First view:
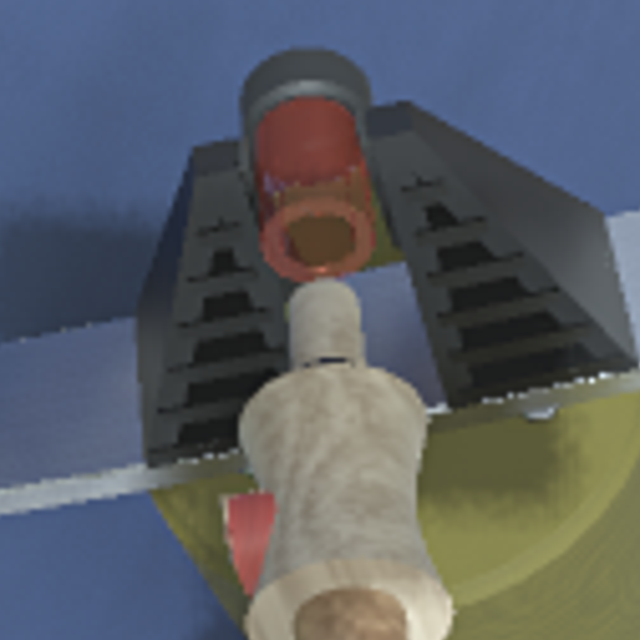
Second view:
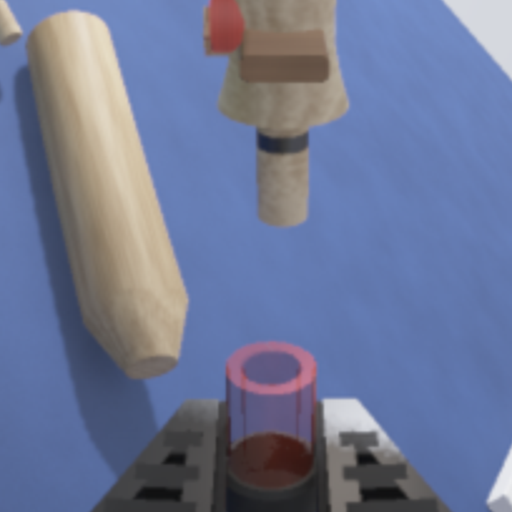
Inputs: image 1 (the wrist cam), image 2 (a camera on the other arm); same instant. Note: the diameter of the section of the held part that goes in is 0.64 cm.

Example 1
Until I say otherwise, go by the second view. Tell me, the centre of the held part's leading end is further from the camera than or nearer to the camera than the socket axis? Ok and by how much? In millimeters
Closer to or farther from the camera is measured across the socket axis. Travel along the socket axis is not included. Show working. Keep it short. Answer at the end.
The second view: tip at [282, 215], socket at [271, 367]
The first view: tip at [323, 304], socket at [318, 242]
Let g be the gap along the axis, d the offset away from the second view's camera, and s the offset to the right in the second view
s ≈ 1.3 mm
In the second view it looks 19.2 mm out along the axis: 0.8 g + 0.6 d = 19.2
In the first view it looks 5.6 mm out along the axis: 0.67 g - 0.73 d - 0.12 s = 5.6
Solving: g = 17.7 mm, d = 8.4 mm
So: Further, 8.4 mm
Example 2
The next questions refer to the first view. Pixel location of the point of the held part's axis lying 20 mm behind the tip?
[337, 471]
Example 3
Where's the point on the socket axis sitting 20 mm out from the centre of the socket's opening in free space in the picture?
[330, 386]
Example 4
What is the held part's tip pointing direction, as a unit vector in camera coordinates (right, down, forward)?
[-0.05, -0.55, 0.83]
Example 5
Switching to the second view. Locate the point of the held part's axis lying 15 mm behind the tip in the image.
[282, 105]
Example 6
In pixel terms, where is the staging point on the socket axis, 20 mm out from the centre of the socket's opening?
[271, 231]
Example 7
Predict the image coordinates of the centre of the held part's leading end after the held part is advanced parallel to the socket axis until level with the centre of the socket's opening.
[281, 330]
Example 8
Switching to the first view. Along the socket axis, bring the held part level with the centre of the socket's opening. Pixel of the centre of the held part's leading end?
[312, 177]
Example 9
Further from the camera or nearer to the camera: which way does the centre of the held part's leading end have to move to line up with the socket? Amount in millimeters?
Further, 8.5 mm
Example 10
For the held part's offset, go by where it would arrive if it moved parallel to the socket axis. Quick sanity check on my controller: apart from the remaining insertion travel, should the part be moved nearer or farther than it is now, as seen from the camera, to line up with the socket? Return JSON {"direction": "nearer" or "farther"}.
{"direction": "farther"}
